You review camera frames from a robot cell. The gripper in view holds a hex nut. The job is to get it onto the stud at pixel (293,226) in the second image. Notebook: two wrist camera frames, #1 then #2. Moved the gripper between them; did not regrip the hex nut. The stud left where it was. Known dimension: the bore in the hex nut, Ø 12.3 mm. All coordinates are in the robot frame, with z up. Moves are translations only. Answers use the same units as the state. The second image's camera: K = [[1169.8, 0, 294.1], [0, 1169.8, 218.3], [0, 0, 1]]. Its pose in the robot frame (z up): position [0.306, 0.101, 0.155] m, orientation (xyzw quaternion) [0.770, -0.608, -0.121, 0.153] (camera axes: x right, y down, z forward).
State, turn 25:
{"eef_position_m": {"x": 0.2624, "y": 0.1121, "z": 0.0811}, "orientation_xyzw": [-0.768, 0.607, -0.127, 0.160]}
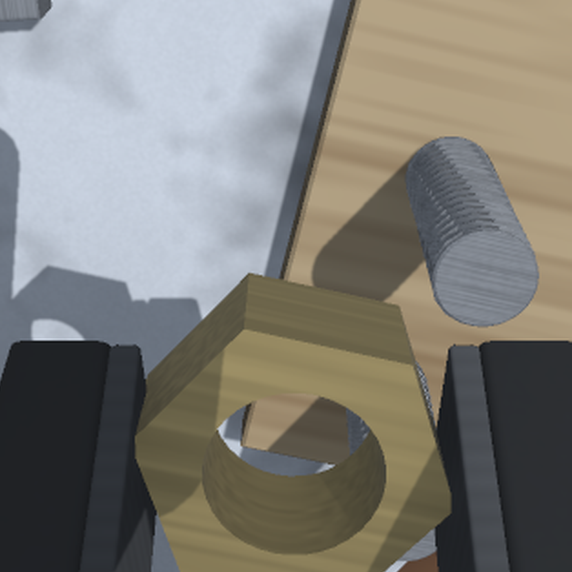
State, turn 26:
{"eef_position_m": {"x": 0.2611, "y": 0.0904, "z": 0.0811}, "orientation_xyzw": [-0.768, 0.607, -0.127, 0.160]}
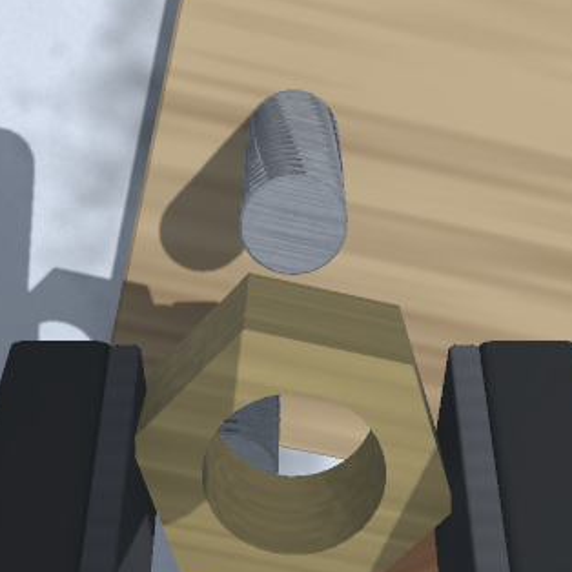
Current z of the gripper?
0.0811 m
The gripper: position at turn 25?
{"x": 0.2624, "y": 0.1121, "z": 0.0811}
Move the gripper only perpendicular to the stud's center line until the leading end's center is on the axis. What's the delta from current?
{"x": -0.0019, "y": -0.0004, "z": 0.0000}
